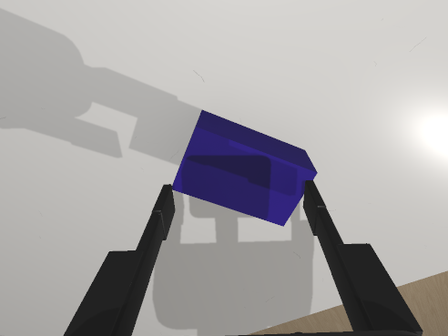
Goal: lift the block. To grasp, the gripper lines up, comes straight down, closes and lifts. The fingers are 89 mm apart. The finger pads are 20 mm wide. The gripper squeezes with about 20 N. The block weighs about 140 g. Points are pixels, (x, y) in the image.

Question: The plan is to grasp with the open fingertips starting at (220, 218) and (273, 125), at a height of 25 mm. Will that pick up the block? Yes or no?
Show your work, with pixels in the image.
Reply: Way in: clear.
The fingers overlap it by 9 mm from their tips.
Width at the pads: 52 mm
Once gripped, the pads press on it head-on.
Weight: about 140 g
Center of mass: (242, 168), 2 mm horizontally from the middle of where it's gripped
The pads can hold that.
Answer: Yes
